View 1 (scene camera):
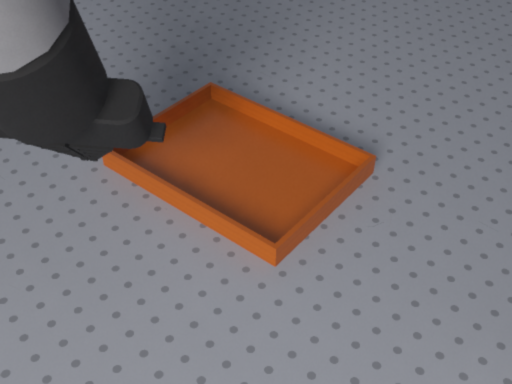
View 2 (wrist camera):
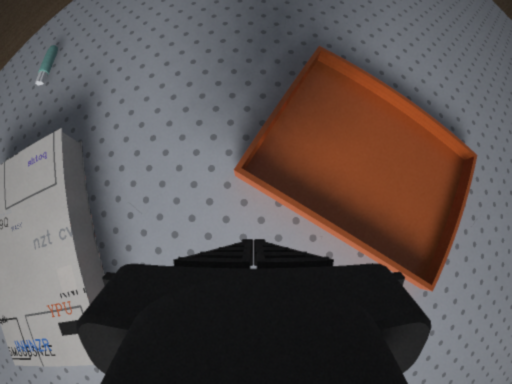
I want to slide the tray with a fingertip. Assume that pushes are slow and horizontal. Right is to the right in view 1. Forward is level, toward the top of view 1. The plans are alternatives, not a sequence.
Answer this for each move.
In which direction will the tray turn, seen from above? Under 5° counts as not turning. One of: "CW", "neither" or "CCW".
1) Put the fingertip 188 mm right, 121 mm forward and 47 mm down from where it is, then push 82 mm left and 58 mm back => CCW
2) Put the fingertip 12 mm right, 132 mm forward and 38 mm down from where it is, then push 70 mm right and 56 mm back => neither
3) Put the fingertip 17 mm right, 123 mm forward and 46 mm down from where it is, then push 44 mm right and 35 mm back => neither
